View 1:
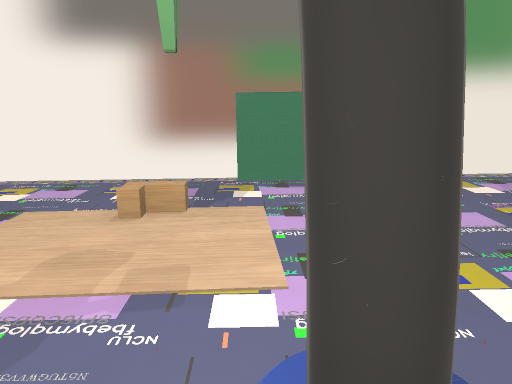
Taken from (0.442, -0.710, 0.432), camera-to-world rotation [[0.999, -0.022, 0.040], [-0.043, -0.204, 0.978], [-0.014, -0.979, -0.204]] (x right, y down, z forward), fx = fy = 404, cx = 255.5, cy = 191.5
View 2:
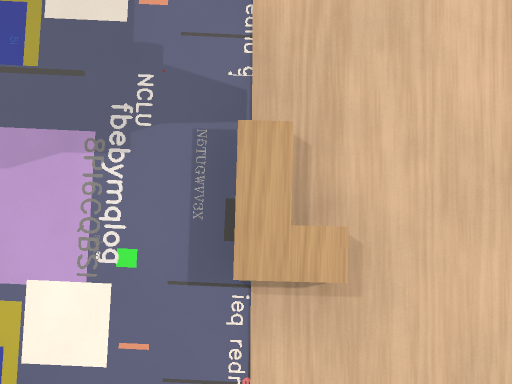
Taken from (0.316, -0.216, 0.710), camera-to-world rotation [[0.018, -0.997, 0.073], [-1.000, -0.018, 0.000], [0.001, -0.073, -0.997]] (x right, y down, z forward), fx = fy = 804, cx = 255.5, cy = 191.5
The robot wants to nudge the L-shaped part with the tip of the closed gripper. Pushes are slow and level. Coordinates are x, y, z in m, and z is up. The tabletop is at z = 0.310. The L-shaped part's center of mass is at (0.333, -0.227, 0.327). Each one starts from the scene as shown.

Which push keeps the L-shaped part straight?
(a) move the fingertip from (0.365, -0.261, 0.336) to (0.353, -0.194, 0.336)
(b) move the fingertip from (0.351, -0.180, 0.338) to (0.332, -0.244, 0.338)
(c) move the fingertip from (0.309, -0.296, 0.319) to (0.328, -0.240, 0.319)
(c)

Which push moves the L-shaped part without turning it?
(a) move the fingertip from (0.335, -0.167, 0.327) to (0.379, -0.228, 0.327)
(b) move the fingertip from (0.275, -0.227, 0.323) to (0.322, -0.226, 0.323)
(b)

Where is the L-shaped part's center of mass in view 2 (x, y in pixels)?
(277, 215)

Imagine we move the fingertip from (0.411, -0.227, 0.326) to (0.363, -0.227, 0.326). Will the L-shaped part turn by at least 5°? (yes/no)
no

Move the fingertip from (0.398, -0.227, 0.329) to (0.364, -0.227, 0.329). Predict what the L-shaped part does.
It slides along with almost no turn.

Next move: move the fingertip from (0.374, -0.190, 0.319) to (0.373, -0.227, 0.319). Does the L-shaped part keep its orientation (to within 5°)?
No.

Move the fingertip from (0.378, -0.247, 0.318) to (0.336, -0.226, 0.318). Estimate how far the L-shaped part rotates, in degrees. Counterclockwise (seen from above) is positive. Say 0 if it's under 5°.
36

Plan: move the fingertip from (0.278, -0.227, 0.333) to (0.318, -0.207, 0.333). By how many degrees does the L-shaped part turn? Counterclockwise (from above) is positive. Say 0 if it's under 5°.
-15

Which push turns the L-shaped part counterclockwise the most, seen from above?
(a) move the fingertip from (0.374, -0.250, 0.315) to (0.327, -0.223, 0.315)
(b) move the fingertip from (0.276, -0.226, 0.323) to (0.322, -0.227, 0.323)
(a)

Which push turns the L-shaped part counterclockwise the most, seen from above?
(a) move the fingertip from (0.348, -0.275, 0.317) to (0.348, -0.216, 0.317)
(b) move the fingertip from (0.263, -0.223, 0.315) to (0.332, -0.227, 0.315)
(a)
